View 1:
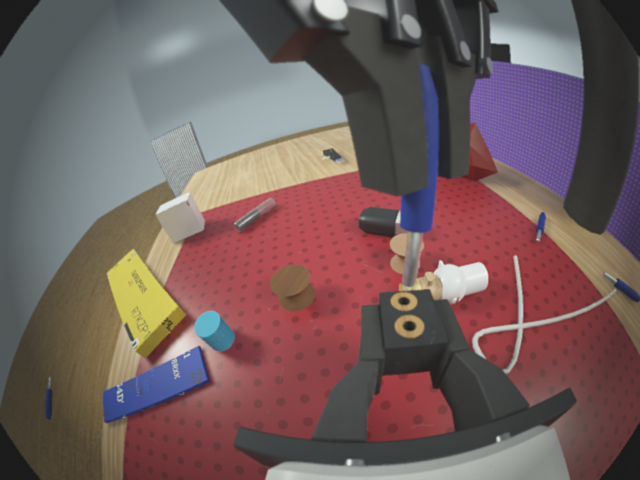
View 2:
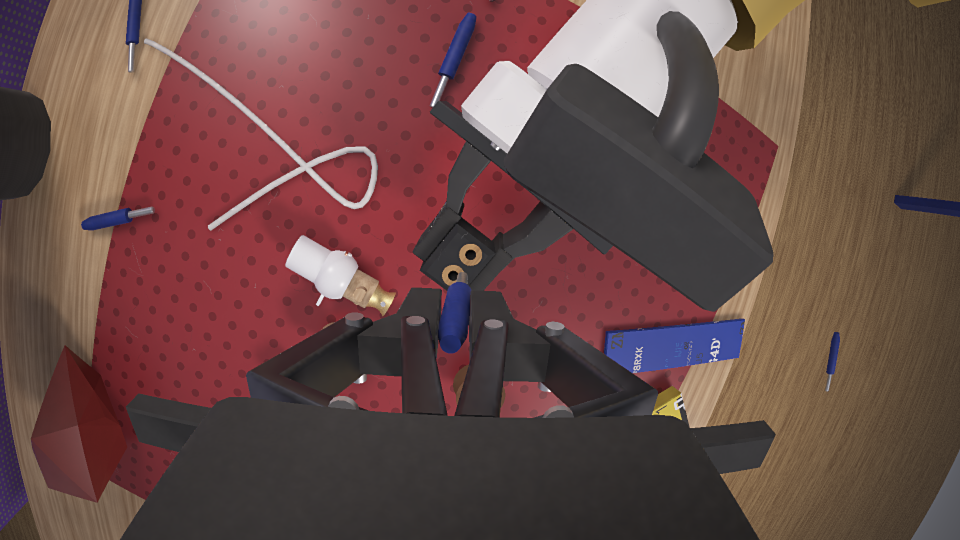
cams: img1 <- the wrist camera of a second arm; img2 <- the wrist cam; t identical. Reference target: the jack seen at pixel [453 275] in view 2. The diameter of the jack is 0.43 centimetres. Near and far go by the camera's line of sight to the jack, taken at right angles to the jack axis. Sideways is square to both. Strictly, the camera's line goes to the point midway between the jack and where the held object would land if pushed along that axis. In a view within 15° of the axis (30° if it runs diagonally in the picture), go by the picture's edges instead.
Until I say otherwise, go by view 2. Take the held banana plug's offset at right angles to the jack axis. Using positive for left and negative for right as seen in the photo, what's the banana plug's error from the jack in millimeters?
-3.6 mm
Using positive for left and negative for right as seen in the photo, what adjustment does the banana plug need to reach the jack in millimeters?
+3.6 mm
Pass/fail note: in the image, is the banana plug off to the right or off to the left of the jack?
Off to the right
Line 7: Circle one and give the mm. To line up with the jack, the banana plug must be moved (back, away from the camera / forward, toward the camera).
Back, away from the camera, 4.3 mm
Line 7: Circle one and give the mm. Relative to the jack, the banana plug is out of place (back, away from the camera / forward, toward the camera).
Forward, toward the camera, 4.3 mm
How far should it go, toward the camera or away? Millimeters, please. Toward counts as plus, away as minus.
-4.3 mm
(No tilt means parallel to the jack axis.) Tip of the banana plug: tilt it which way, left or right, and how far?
2° to the left
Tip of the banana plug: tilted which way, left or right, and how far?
2° to the right
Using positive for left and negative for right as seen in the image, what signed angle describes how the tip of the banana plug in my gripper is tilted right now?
-2°
